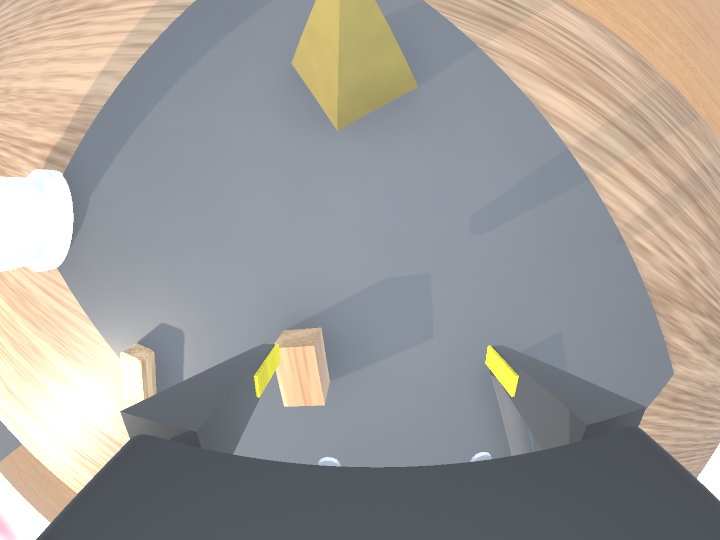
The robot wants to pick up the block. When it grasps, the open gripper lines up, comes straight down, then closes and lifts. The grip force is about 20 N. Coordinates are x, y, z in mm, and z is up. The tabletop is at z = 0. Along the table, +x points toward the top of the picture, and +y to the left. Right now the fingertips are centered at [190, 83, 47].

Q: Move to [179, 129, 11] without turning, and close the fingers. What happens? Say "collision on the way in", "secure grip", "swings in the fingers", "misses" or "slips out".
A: secure grip

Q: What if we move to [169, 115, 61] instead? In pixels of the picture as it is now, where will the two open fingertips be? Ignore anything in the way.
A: [214, 399] and [423, 411]

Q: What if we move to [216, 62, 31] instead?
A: [324, 293] and [515, 294]
